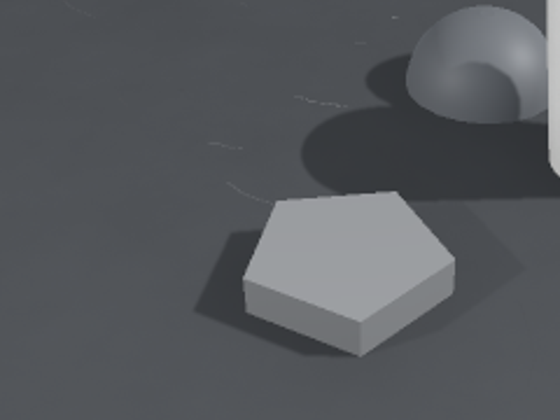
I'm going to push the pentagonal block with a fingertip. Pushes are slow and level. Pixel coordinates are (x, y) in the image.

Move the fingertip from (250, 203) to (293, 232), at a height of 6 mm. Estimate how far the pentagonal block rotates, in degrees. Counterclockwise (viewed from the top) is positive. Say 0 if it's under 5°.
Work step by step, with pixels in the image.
In the image, it goes mostly right.
The center of mass is at (346, 264).
The push's line passes through the center of mass.
Pushing right, through the center of mass, slides it with almost no turn.
Answer: 0
